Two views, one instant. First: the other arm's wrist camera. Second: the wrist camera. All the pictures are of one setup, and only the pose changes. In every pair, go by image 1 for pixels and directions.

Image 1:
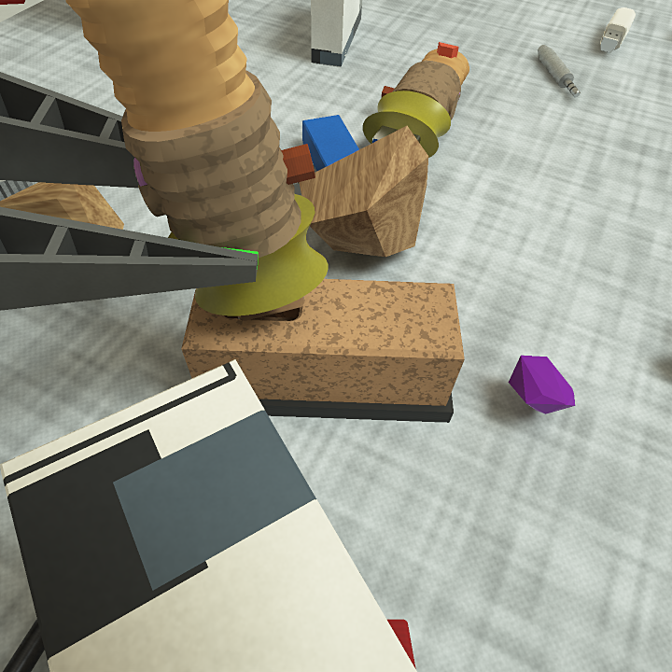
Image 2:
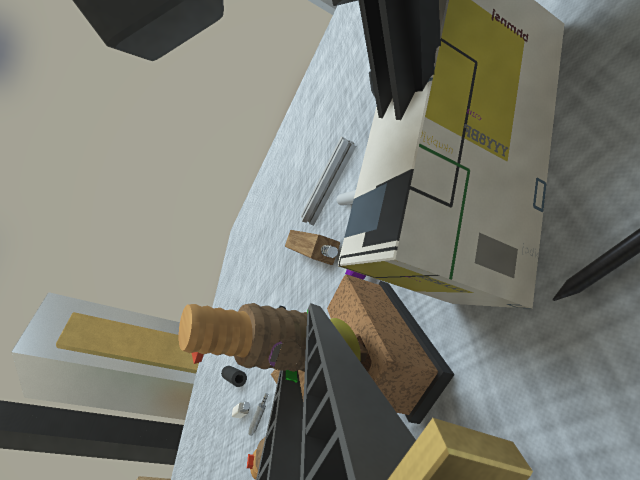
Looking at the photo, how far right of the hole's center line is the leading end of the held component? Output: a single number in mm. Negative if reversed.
2.7
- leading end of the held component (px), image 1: [271, 306]

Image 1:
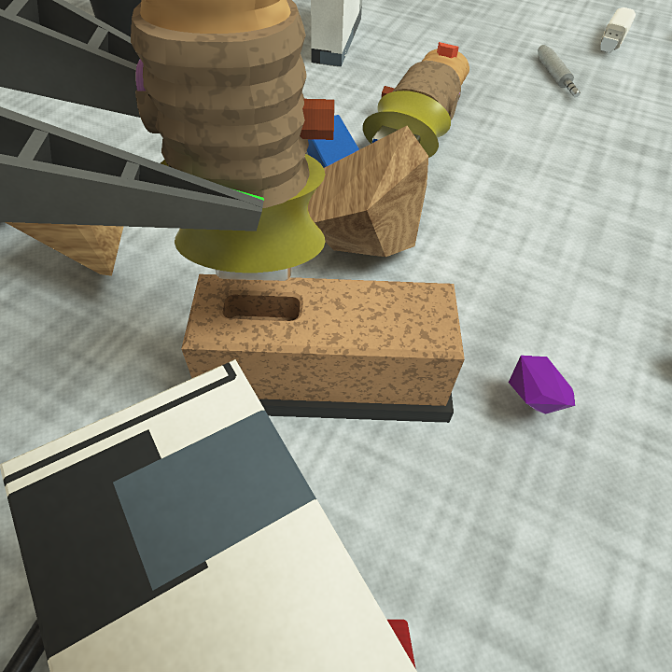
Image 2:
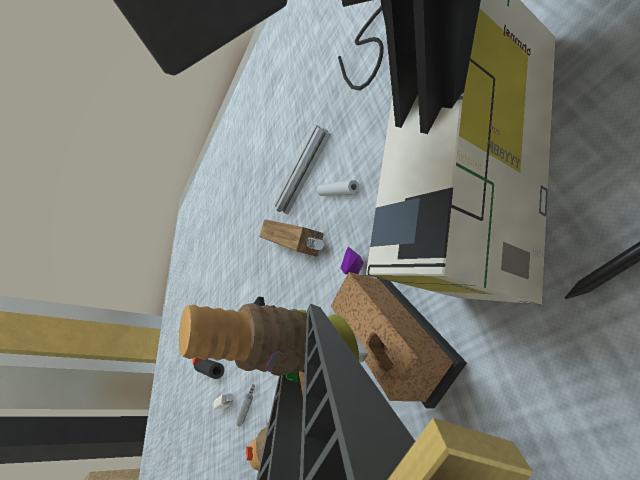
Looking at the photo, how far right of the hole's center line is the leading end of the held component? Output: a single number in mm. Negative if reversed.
-0.5
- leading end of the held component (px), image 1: [254, 271]

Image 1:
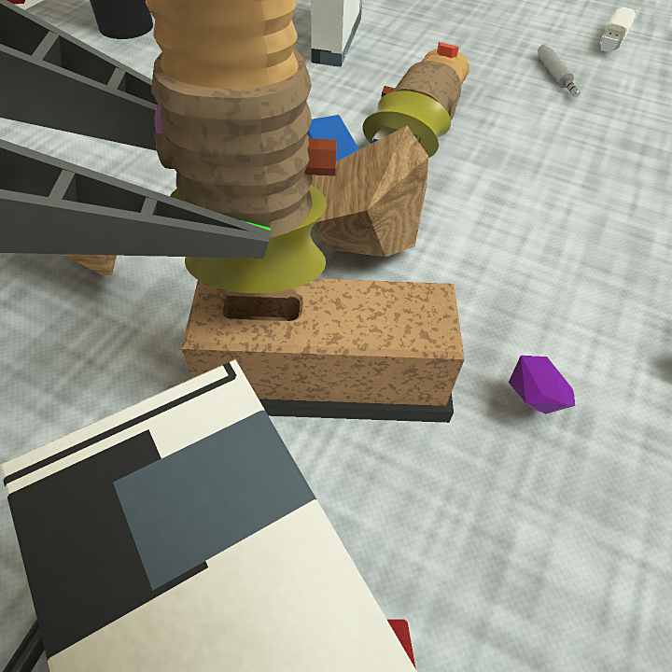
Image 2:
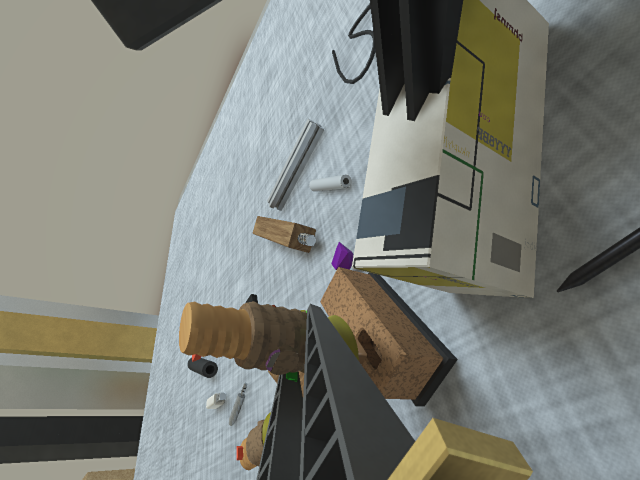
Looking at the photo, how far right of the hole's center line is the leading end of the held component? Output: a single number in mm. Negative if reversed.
0.0
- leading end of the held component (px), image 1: [259, 288]

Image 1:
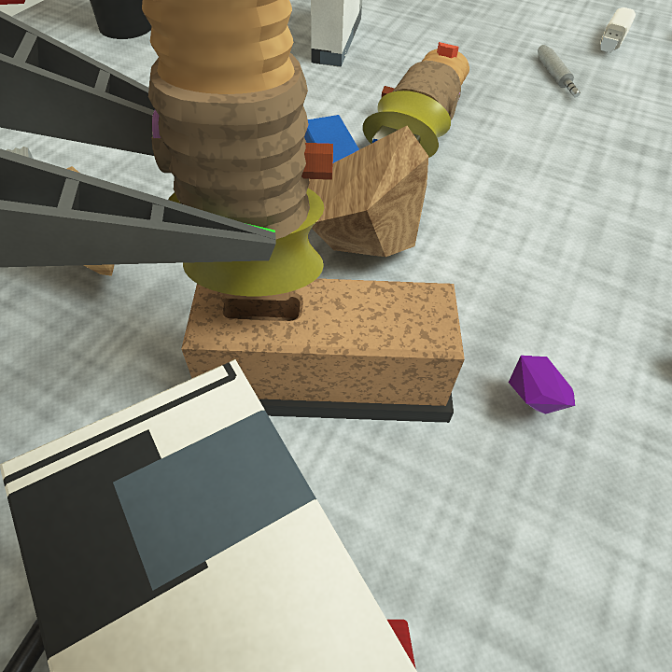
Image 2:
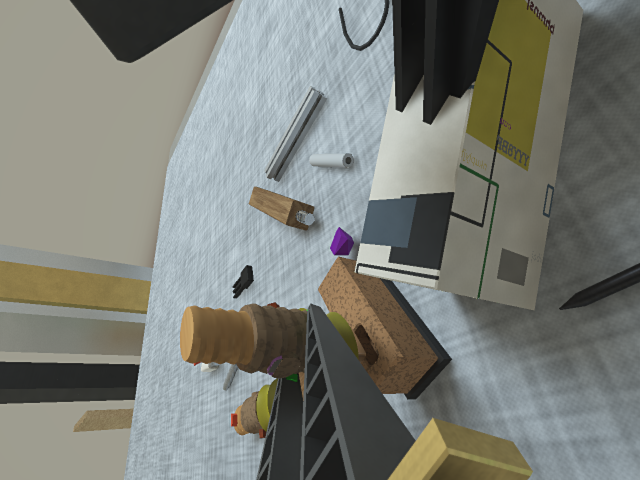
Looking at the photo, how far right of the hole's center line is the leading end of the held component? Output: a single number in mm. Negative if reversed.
-0.6
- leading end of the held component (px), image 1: [257, 291]

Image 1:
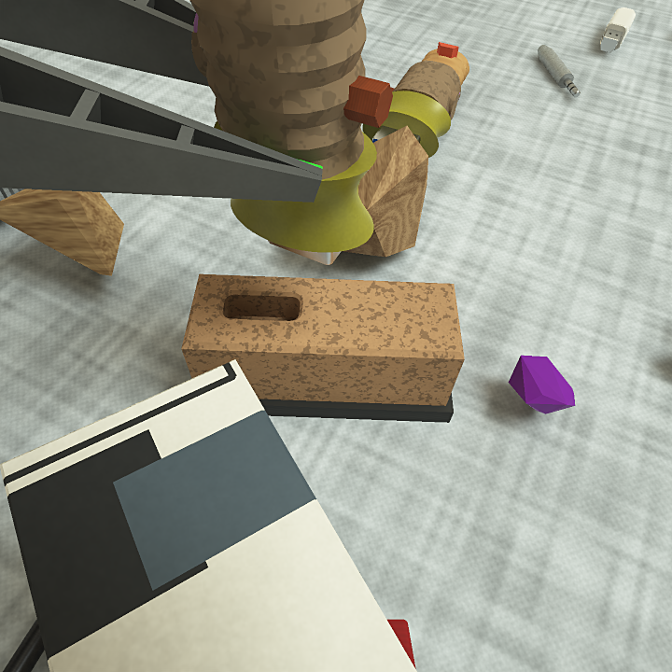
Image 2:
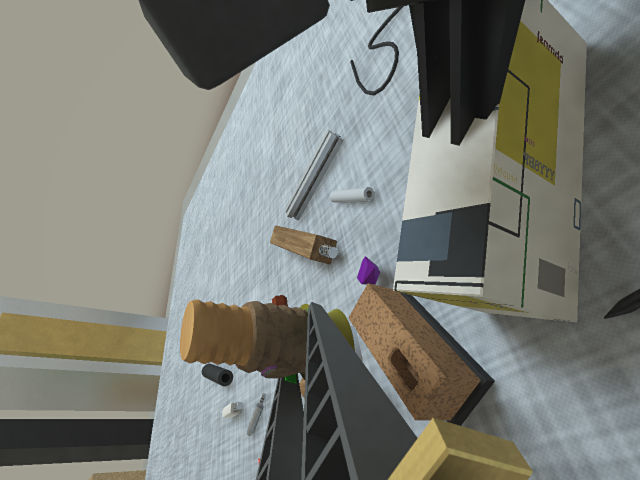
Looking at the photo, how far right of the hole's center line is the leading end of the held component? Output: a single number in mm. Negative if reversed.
12.2
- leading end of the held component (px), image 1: [303, 246]
